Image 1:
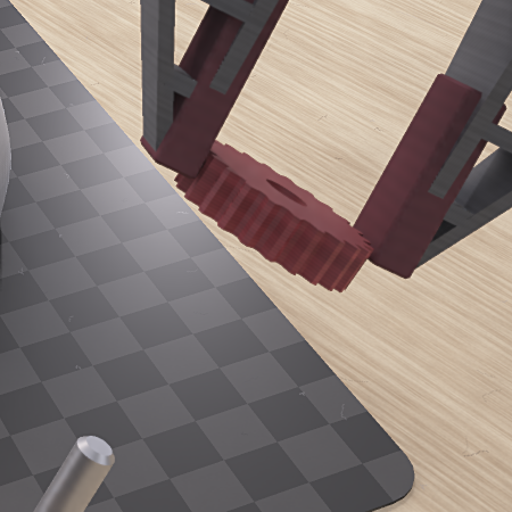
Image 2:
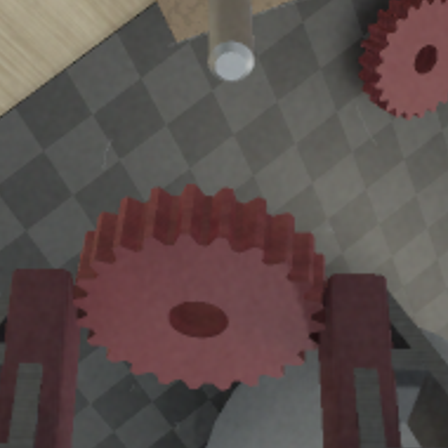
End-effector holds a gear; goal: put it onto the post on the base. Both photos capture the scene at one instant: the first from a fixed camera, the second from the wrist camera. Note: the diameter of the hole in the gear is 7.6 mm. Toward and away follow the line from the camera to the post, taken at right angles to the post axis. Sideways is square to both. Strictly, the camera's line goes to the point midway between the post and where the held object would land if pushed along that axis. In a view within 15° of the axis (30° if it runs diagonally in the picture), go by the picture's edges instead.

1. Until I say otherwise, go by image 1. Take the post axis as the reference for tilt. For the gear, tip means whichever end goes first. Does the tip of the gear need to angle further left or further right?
Further right

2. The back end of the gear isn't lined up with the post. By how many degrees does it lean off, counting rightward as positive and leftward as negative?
+2°

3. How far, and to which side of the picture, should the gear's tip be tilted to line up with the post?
2° to the right

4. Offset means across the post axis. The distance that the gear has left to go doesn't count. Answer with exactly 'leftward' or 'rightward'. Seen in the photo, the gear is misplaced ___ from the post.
rightward

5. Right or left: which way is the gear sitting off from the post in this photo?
right

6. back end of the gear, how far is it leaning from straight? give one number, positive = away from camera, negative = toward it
+7°

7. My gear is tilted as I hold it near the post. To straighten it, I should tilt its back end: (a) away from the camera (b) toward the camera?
b
